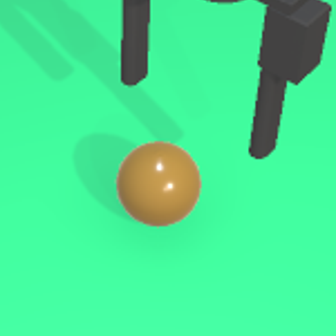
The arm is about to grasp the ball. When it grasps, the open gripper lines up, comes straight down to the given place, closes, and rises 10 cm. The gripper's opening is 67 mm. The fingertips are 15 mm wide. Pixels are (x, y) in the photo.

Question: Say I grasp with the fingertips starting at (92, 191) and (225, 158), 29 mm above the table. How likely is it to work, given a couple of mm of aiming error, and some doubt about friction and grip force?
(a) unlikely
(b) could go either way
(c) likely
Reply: b
